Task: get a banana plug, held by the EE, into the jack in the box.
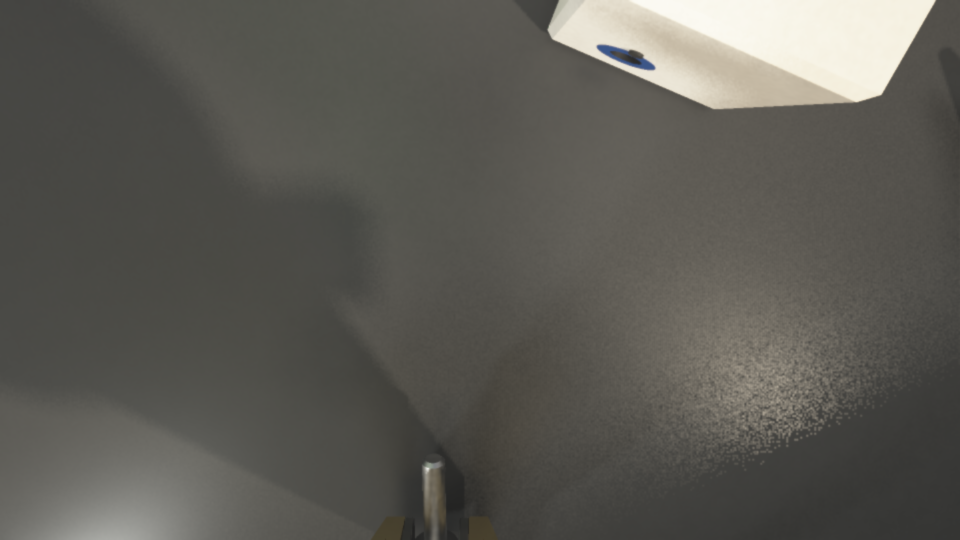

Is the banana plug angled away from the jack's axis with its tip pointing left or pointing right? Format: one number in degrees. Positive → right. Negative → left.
-21
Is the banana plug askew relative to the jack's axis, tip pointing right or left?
Left
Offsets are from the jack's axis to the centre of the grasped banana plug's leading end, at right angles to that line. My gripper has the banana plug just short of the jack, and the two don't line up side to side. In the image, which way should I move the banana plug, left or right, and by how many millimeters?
Right, 3 mm
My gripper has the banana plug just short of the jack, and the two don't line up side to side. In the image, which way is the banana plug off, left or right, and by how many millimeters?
Left, 3 mm
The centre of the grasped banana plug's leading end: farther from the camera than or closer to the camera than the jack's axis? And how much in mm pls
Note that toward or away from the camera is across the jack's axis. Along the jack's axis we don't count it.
0 mm
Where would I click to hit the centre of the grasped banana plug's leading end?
(433, 458)
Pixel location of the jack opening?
(625, 57)
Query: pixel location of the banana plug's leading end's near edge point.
(431, 463)
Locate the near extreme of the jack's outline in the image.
(627, 54)
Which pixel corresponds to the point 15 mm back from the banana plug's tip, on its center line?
(435, 531)
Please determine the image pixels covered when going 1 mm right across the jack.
7.4
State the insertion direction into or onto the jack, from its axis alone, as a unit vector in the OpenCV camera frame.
[0.37, -0.89, -0.26]
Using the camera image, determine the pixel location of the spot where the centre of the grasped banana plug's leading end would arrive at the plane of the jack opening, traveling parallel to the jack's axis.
(608, 51)
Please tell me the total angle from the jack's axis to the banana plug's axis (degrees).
22°
